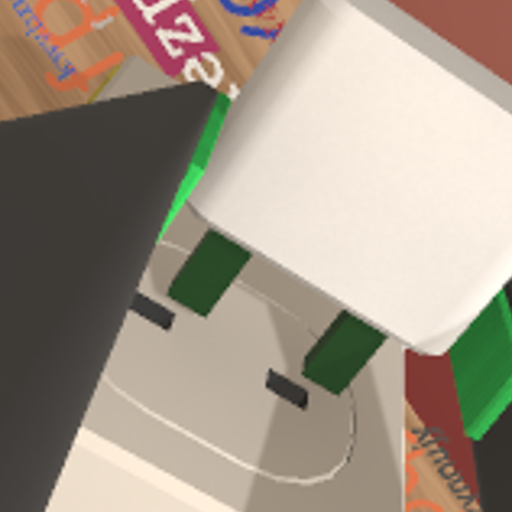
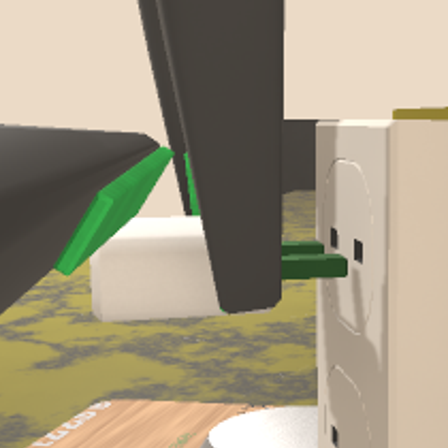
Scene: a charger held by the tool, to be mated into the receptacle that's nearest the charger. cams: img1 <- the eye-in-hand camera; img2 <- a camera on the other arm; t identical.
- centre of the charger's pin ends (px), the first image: (254, 340)
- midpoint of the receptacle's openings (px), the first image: (220, 350)
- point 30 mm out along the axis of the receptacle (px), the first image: (342, 189)
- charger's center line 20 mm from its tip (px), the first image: (333, 237)
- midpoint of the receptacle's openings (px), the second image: (345, 244)
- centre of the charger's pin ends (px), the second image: (332, 257)
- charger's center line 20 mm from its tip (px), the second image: (240, 261)
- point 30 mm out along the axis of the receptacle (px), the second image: (202, 249)
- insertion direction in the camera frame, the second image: [0.95, -0.04, 0.32]
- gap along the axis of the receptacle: 1.9 mm
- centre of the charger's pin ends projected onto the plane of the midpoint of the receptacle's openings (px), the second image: (341, 257)
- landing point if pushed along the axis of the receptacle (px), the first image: (247, 349)

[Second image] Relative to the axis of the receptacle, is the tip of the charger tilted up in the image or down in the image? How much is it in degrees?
0°

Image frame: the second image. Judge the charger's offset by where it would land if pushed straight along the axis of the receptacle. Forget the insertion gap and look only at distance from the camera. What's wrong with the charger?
Too far from the camera.

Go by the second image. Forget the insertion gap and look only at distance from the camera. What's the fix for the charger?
Move it toward the camera.

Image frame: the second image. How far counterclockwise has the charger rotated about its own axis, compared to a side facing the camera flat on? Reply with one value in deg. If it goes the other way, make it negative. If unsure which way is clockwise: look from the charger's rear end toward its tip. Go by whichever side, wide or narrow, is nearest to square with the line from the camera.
-9

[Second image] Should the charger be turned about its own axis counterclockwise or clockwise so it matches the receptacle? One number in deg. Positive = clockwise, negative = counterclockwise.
0

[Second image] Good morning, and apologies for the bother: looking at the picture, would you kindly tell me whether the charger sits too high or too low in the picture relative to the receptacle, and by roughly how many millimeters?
Too low, by 2.7 mm

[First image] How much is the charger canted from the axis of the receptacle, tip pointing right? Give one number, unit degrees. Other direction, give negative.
0
